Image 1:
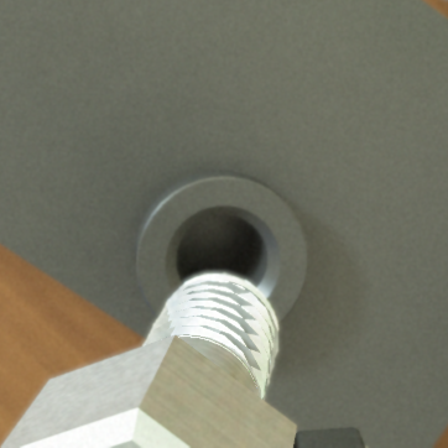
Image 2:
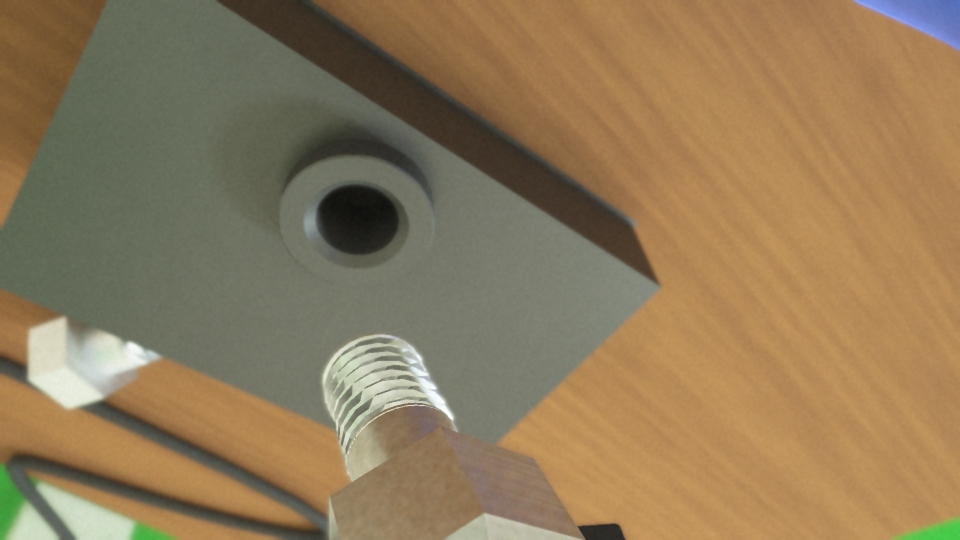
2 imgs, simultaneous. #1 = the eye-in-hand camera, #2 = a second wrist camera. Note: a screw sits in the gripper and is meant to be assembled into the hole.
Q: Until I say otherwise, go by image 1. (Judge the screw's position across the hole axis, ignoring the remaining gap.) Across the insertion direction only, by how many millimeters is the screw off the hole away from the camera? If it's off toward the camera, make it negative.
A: -3.4 mm
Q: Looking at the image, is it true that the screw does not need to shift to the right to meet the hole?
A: No
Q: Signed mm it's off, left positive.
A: 3.5 mm
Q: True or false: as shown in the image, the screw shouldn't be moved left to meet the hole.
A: True
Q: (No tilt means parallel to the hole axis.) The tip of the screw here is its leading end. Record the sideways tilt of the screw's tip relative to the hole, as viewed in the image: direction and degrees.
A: Right, 17°
